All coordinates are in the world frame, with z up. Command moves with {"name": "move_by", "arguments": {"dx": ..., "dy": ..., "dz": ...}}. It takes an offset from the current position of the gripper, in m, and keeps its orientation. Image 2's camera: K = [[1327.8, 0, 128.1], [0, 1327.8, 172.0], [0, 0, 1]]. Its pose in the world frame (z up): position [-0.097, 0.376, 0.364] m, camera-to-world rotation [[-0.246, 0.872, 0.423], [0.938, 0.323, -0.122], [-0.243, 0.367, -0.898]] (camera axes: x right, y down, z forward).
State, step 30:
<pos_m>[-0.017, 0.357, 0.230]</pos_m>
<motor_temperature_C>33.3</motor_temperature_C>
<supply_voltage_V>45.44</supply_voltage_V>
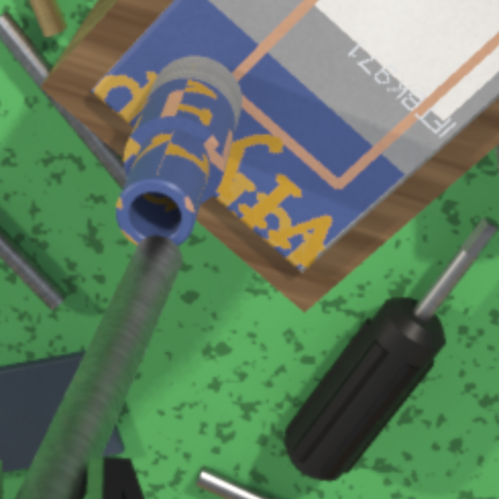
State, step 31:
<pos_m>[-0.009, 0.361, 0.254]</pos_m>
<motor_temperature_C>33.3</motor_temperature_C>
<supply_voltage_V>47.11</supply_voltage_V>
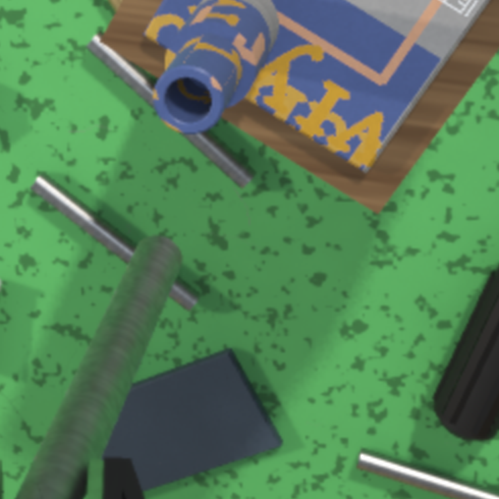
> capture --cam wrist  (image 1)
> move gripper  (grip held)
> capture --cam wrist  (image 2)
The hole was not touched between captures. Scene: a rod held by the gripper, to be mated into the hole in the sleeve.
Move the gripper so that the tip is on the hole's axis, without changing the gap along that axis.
{"name": "move_by", "arguments": {"dx": -0.013, "dy": -0.005, "dz": 0.000}}
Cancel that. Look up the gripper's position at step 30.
[-0.017, 0.357, 0.230]
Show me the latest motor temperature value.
33.3 C
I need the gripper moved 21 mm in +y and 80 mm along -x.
{"name": "move_by", "arguments": {"dx": -0.080, "dy": 0.021, "dz": 0.000}}
